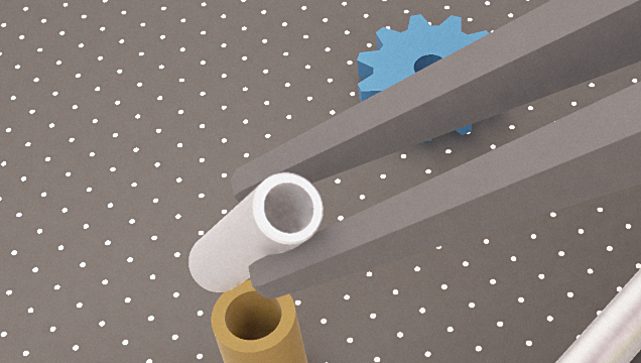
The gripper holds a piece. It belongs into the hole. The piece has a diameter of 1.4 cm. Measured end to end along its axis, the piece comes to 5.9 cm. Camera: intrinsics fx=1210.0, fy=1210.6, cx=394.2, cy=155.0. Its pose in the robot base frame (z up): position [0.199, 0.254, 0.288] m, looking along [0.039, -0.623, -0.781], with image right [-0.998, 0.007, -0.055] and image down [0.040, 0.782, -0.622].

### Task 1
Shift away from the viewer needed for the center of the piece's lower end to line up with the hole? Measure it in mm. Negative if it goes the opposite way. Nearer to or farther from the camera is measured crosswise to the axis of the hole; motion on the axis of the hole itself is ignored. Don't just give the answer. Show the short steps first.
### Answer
Leading end at (218, 262), hole at (253, 315)
Gap along the axis ≈ 22.7 mm
Pushed straight in, it lands at (233, 313)
Its miss has a component of 7.5 px away from the viewer
Scale that way ≈ 3.4 px/mm
Offset = 7.5 / 3.4 = 2.2 mm
Final answer: -2.2
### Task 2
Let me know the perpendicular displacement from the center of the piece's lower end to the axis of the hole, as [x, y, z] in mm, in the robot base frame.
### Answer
[-4.9, 0.7, 0.0]
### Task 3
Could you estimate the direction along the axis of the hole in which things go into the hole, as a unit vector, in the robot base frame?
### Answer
[0.00, 0.00, -1.00]
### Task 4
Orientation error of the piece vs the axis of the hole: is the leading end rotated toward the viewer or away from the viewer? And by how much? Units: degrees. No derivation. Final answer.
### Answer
away, 29 degrees
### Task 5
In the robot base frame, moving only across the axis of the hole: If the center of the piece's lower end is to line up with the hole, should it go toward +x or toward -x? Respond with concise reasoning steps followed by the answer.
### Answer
Move to the right ≈ 4.5 mm, along [-0.95, -0.31, 0.00]
Move away from the viewer ≈ -2.2 mm, along [0.31, -0.95, 0.00]
x: 4.5 × -0.95 + -2.2 × 0.31 = -5.0 mm
Final answer: -x
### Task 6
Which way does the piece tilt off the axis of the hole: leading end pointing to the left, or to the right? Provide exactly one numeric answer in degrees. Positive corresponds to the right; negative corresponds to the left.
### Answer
-16
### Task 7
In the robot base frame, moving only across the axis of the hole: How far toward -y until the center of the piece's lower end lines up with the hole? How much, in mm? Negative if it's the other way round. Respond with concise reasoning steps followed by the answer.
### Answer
Move to the right ≈ 4.5 mm, along [-0.95, -0.31, 0.00]
Move away from the viewer ≈ -2.2 mm, along [0.31, -0.95, 0.00]
y: 4.5 × -0.31 + -2.2 × -0.95 = 0.7 mm
Final answer: -0.7
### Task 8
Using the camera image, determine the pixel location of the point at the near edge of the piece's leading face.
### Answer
(222, 292)
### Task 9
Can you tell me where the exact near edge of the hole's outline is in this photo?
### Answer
(260, 338)
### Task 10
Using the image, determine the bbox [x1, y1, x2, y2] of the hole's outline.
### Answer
[224, 290, 281, 340]
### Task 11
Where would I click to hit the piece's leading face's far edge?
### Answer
(214, 233)
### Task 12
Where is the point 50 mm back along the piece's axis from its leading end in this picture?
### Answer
(276, 217)
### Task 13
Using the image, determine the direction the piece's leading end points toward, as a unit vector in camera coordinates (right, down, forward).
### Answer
[-0.36, 0.26, 0.90]
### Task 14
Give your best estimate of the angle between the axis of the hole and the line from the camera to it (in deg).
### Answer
32 degrees
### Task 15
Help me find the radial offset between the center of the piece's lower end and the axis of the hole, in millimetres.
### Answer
5.0 mm
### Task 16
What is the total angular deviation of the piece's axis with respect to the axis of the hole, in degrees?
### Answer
33 degrees
